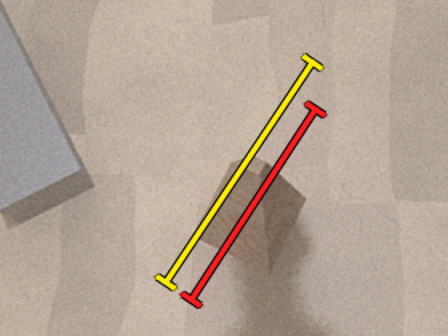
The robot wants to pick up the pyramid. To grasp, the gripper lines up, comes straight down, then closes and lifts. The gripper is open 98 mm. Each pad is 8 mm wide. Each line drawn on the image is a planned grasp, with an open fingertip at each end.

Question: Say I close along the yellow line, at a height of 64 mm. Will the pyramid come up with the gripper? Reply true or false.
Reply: true
